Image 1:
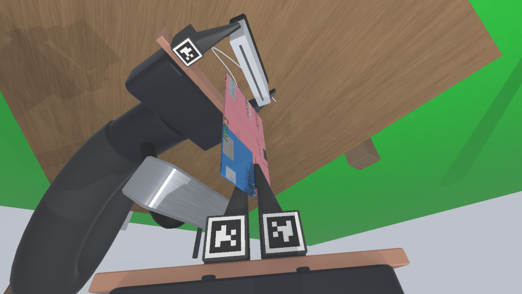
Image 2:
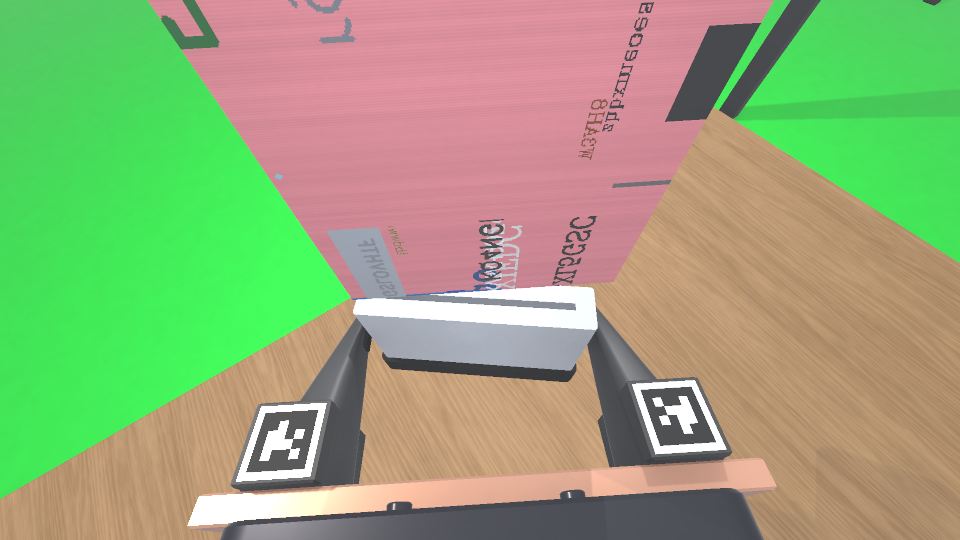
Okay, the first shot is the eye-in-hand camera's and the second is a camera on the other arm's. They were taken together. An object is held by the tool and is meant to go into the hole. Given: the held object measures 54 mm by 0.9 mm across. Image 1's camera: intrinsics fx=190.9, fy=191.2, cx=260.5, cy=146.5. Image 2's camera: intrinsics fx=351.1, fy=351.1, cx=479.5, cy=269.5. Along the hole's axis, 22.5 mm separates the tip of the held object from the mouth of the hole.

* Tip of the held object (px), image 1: (245, 98)
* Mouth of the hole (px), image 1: (253, 76)
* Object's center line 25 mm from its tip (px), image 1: (247, 119)
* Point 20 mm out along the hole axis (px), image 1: (254, 89)
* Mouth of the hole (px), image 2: (474, 300)
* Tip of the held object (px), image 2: (483, 289)
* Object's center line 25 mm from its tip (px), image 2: (481, 204)
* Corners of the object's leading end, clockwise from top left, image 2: (360, 296), (605, 279), (606, 282), (359, 300)
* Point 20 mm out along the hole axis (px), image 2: (470, 259)
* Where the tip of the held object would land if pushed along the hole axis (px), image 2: (485, 331)
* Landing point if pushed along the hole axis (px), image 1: (245, 83)
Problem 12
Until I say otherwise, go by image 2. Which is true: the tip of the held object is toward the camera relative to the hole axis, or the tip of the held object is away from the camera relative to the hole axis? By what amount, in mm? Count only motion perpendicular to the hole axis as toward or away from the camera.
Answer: 9 mm toward
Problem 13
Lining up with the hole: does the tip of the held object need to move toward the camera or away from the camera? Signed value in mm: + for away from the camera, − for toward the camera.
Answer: 9
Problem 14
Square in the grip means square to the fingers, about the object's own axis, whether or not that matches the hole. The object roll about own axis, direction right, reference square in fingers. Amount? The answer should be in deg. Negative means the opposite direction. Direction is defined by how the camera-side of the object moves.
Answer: 29
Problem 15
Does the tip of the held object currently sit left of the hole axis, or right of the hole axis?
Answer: Right
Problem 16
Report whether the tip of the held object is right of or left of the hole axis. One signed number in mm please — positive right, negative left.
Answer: 2
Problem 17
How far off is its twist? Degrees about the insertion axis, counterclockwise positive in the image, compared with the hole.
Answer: +9
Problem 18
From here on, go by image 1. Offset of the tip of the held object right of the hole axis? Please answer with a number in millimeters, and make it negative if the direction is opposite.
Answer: -7
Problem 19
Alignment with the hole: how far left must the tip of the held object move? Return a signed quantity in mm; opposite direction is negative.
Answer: -7
